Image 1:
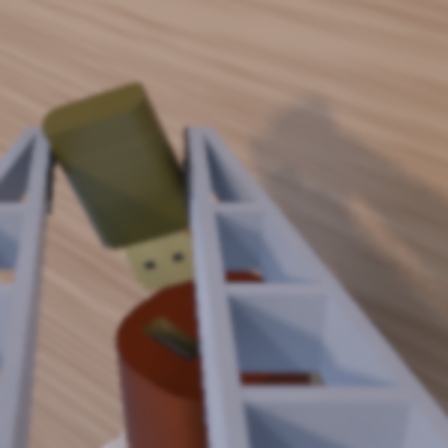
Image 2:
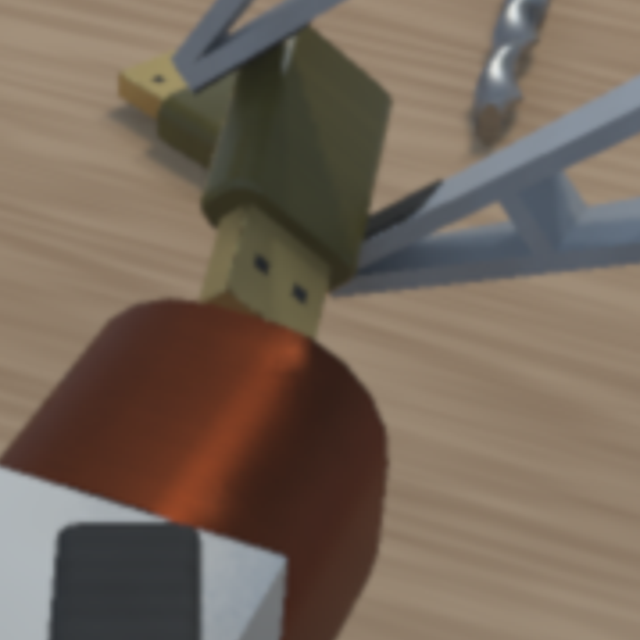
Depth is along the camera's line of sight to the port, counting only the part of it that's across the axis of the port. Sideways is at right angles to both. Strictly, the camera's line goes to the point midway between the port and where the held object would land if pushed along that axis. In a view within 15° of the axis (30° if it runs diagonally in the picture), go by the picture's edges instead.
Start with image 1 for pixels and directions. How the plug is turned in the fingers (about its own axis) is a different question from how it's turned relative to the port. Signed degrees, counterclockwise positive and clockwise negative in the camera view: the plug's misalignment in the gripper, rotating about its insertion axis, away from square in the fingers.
-3°

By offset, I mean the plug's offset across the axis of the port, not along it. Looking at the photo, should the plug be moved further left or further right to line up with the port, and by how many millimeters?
Further left, 1.1 mm

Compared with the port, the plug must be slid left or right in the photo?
Left

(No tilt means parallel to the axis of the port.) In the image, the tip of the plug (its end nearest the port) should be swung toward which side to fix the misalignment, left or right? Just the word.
left

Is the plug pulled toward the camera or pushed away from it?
pushed

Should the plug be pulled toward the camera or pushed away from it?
pulled

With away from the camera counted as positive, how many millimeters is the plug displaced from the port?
1.0 mm

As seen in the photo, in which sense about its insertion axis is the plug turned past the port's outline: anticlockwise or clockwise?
anticlockwise

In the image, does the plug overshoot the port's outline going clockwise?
No.

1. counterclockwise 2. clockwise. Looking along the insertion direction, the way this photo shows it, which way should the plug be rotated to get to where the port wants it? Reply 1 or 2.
2
